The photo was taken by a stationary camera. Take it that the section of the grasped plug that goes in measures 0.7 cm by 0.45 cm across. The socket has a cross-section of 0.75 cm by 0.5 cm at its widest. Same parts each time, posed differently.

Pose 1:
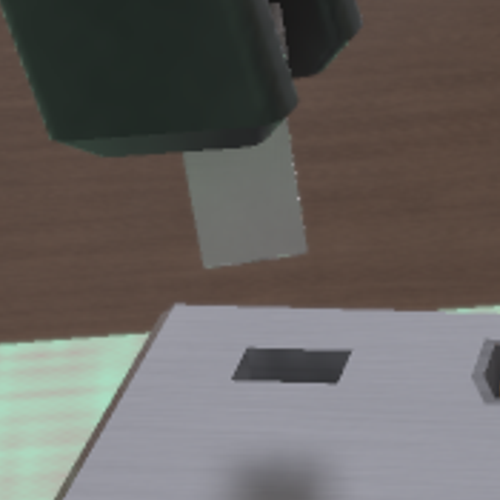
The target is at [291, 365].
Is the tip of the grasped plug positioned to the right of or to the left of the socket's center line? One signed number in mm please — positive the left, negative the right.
1.7
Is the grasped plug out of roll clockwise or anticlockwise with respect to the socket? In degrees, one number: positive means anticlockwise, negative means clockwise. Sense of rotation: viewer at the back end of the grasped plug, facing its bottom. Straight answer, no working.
16
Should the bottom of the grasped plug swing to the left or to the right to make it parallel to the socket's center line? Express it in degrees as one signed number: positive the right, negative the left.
-3
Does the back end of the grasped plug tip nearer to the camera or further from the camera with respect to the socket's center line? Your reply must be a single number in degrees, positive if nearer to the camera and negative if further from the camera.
5

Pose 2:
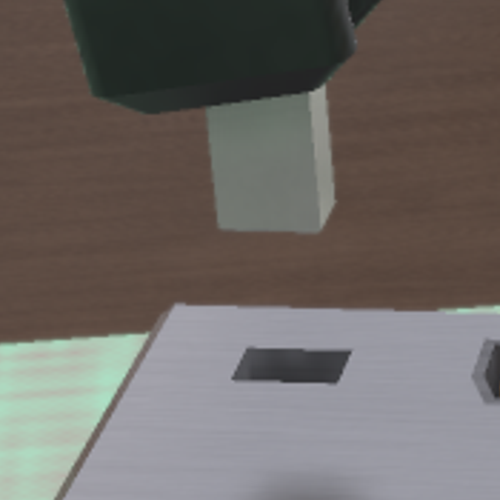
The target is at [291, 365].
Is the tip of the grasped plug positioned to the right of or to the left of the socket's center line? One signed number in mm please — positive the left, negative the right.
0.0
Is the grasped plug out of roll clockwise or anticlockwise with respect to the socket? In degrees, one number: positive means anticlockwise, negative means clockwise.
0
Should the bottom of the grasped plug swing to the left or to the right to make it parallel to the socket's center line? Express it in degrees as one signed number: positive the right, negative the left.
0
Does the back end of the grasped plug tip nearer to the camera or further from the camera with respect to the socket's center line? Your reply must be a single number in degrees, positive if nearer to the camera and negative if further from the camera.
0

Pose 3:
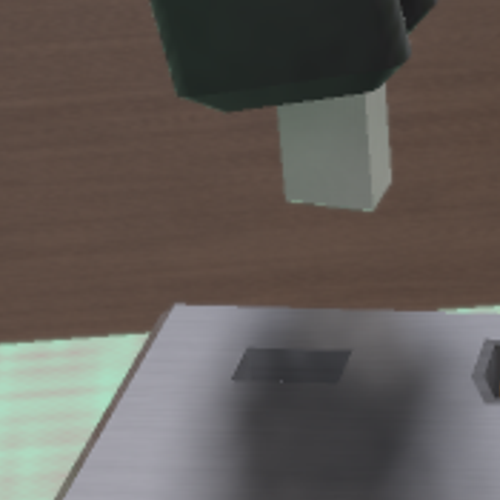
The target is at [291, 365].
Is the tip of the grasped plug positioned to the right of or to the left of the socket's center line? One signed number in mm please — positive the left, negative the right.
-4.5
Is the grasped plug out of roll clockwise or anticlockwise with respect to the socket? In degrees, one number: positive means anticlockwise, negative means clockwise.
-7
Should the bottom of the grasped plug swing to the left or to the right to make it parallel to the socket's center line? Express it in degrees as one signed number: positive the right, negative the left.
0
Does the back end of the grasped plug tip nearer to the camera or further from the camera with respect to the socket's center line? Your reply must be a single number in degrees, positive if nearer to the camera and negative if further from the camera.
7

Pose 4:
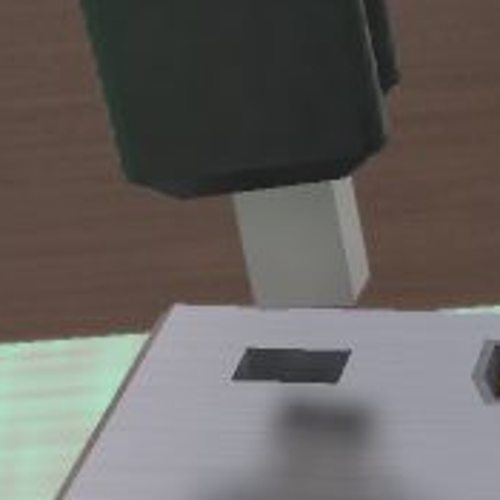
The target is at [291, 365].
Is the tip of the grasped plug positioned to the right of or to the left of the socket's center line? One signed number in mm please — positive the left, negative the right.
-2.0
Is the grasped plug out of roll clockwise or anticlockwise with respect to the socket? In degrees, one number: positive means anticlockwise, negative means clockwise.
-1
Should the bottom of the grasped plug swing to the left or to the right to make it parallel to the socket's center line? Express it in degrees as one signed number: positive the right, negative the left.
-6
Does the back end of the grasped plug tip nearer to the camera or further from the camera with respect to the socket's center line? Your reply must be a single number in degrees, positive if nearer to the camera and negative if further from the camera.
-2

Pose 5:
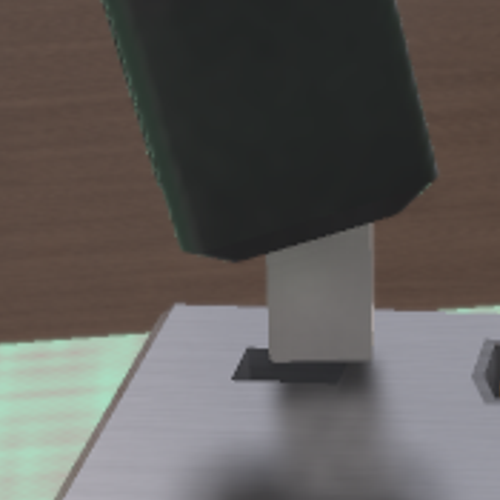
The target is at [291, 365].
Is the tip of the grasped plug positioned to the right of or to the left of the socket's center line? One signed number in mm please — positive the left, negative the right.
-2.2
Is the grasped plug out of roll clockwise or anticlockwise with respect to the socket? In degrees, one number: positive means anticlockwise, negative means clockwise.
10
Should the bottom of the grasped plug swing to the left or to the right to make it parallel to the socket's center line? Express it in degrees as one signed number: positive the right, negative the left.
4
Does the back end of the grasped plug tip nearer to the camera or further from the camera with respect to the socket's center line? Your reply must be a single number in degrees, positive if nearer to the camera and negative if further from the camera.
-7

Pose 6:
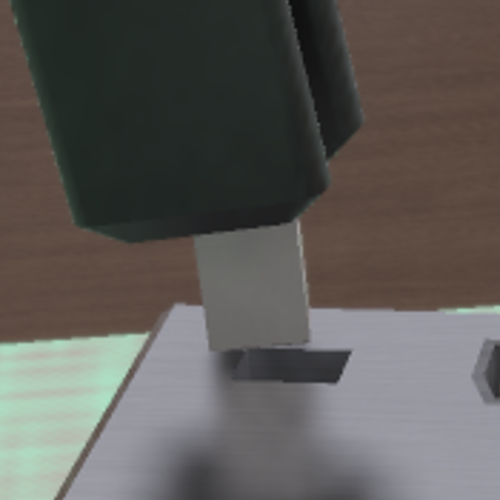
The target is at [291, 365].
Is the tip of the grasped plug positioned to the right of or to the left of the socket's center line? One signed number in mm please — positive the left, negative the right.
1.9
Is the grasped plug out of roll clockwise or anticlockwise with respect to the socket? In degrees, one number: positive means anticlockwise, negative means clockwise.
13
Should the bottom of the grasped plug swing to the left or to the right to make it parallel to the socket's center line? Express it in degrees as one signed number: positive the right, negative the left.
-1
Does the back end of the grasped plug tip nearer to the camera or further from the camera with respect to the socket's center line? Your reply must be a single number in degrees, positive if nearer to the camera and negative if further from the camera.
2

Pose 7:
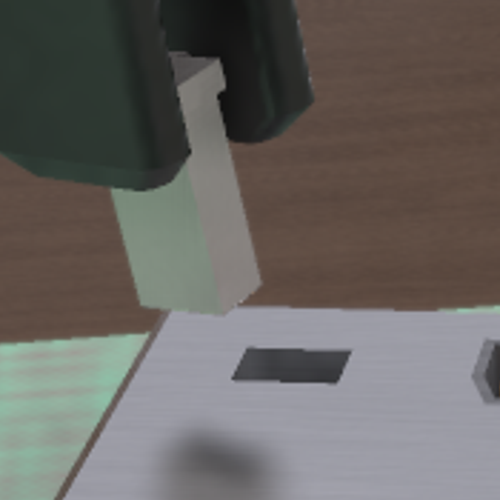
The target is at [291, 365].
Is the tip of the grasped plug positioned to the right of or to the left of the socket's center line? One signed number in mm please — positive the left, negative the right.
5.6
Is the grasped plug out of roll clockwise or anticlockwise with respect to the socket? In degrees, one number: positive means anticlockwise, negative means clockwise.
-22
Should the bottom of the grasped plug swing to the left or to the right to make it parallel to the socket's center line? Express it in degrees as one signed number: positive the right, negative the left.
-7
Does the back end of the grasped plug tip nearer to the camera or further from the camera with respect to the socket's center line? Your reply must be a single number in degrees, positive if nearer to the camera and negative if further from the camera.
-1

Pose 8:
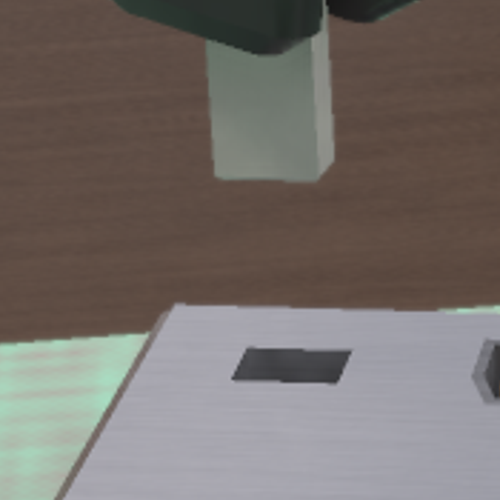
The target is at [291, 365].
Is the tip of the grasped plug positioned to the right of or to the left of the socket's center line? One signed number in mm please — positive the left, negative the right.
-0.1
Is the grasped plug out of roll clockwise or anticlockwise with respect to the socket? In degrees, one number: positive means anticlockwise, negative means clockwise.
-1
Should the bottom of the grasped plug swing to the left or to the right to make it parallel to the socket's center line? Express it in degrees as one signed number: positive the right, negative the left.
2
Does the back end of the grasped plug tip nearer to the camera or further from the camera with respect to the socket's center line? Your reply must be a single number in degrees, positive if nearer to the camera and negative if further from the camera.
-8
